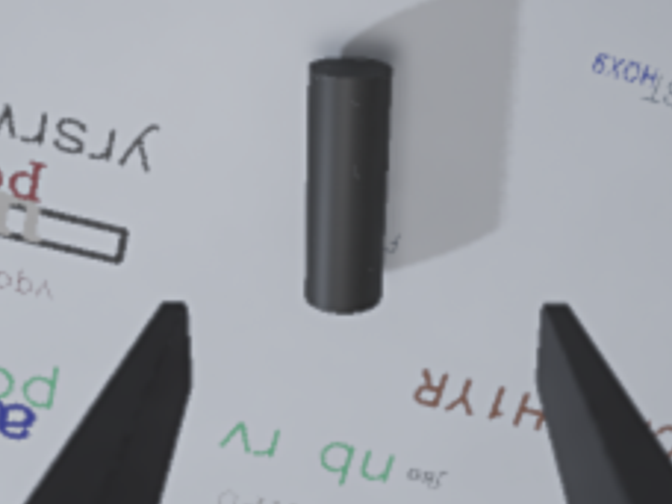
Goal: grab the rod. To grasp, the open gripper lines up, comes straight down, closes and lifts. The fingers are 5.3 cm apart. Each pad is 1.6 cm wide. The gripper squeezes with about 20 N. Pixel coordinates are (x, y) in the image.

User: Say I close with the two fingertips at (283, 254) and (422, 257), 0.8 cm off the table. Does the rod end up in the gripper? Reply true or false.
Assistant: true
